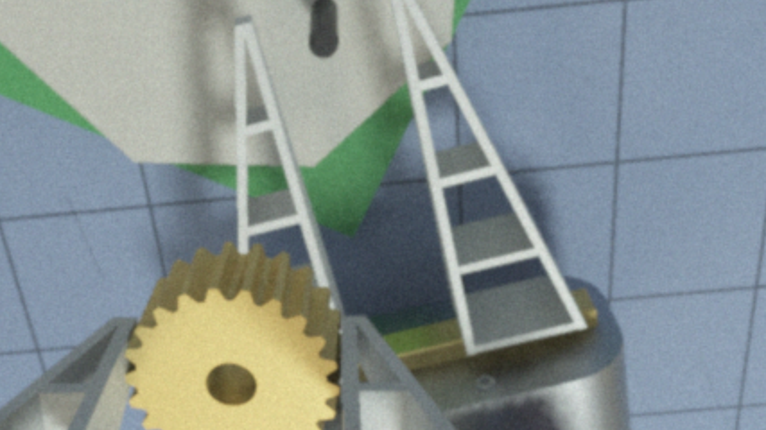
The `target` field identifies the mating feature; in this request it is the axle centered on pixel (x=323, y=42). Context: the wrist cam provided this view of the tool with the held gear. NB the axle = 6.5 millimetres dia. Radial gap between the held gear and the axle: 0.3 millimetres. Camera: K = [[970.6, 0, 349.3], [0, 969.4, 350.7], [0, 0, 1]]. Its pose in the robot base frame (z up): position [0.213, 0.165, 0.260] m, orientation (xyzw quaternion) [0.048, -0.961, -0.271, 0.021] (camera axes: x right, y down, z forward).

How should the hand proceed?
Swing the held gear's rear end 3 deg right, pivoting on its leading end. Shift the held gear 8.3 mm right and 23.1 mm closer to the camera. Then guide it straight on.

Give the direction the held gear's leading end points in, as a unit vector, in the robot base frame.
[-0.05, 0.00, -1.00]

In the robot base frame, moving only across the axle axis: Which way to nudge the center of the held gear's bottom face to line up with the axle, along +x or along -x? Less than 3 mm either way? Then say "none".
-x

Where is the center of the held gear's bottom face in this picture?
x=244, y=332

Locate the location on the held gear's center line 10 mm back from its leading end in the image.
x=235, y=367

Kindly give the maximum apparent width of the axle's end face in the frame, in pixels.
31

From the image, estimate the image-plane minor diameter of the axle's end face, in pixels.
30

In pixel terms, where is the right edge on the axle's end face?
x=338, y=44

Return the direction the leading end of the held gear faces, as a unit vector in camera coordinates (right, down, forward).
[0.03, -0.52, 0.85]

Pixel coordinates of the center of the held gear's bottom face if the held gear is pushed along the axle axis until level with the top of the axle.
x=274, y=142
